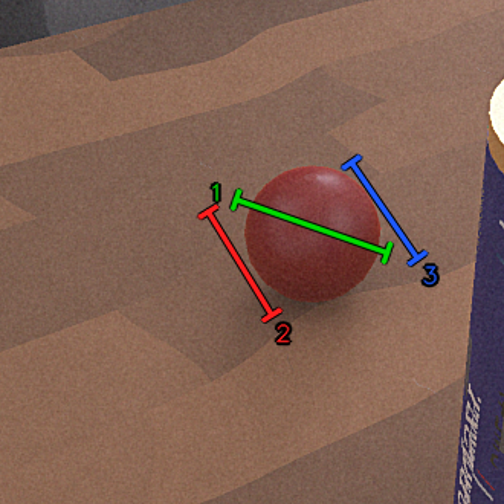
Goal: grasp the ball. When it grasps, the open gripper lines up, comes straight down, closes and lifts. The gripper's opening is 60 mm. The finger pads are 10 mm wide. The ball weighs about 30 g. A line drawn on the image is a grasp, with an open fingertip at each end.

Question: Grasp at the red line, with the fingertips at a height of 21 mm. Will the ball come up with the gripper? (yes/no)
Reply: no
